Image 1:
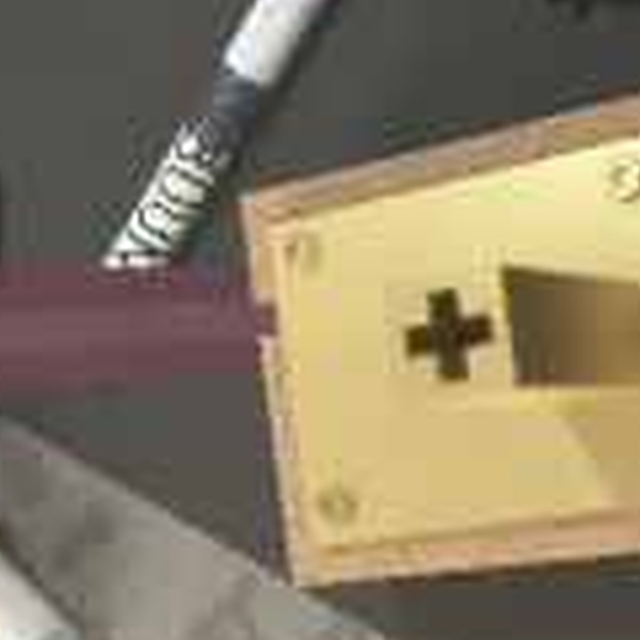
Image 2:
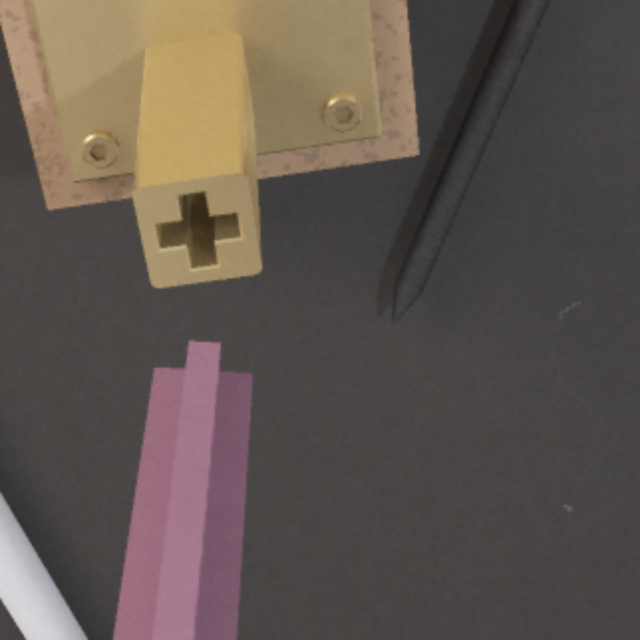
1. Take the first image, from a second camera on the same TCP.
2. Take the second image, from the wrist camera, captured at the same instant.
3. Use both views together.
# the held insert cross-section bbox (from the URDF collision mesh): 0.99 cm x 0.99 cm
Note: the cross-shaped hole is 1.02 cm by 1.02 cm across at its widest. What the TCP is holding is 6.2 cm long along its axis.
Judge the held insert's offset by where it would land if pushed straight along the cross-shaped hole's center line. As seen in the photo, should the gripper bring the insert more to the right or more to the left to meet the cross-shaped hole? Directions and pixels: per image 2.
It should bring it more to the left.

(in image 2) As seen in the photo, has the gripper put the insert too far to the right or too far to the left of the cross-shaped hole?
It has put it too far to the right.

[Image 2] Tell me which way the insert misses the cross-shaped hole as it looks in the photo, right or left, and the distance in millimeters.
Right, 0.8 millimeters

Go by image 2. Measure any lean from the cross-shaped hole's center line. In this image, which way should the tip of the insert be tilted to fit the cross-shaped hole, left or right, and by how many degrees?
Left, 3 degrees

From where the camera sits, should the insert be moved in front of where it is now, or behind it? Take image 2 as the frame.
behind

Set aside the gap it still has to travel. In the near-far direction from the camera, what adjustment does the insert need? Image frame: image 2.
Move it farther from the camera.

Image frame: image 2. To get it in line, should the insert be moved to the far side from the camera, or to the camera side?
To the far side from the camera, 4.1 mm.

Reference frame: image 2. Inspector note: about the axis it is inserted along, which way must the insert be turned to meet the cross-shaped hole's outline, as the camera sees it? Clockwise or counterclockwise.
counterclockwise

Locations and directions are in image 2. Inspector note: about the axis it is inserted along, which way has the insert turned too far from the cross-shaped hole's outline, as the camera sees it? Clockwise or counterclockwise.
clockwise
